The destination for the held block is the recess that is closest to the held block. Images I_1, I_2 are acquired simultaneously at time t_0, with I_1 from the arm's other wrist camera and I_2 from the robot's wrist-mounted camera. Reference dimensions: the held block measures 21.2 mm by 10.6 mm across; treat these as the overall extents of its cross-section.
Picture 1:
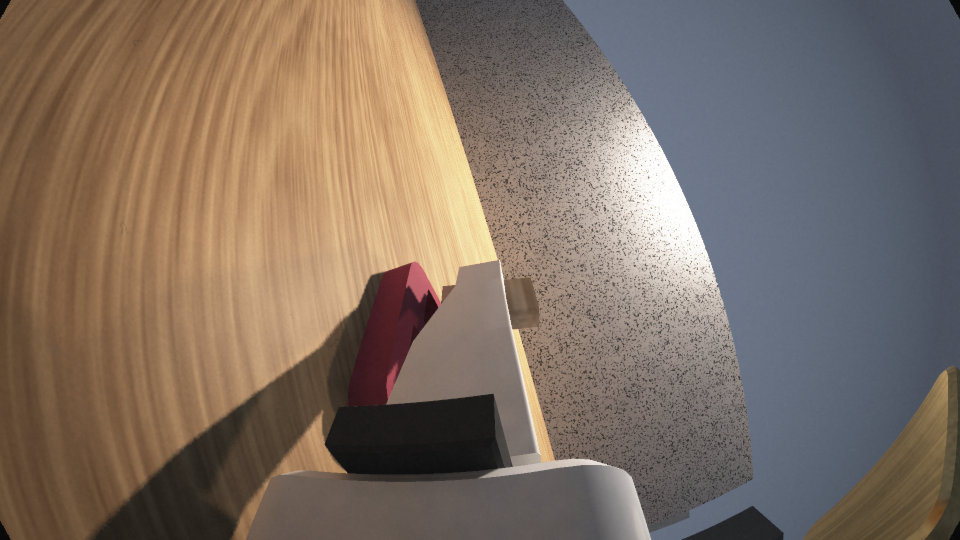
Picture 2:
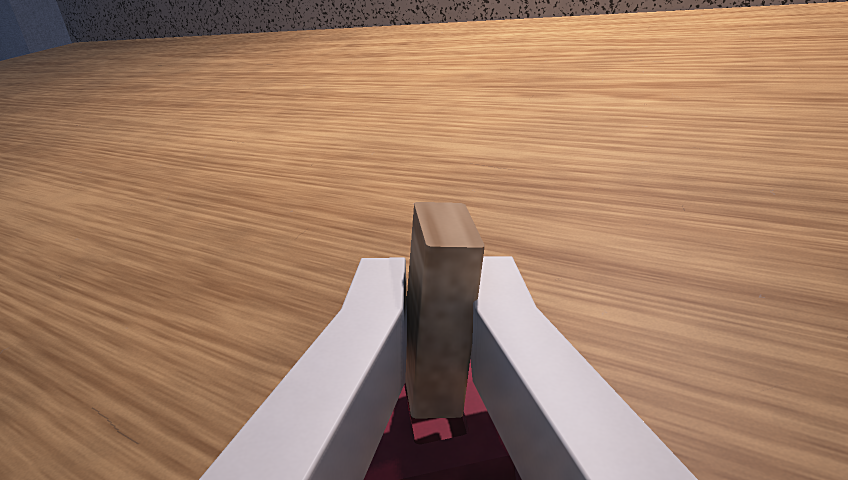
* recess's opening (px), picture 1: (431, 313)
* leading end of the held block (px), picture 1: (443, 310)
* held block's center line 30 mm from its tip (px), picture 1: (516, 303)
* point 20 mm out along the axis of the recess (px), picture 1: (477, 300)
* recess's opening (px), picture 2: (434, 405)
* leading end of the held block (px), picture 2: (430, 385)
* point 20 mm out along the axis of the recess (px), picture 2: (419, 327)
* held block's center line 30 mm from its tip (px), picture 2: (443, 258)
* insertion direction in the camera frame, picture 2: [0.16, 0.89, 0.43]
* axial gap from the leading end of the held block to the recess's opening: 5.3 mm
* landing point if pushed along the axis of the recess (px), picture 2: (434, 404)
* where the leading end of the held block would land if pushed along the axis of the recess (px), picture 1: (431, 313)
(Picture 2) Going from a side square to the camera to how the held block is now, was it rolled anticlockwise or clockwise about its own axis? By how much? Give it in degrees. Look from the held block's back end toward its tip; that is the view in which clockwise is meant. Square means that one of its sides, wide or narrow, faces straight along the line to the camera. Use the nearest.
anticlockwise, 11 deg
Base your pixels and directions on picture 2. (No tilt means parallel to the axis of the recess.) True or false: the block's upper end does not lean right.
false
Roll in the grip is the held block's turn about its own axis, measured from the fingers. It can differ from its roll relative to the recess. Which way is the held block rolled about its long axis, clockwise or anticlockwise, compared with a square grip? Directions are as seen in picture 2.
anticlockwise
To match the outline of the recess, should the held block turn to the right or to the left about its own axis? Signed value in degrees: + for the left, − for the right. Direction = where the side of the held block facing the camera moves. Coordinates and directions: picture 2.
-1
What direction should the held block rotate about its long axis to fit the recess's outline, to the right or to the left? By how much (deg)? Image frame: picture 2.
right, 1 deg
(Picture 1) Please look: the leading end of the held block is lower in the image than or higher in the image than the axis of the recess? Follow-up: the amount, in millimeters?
higher, 0.1 mm
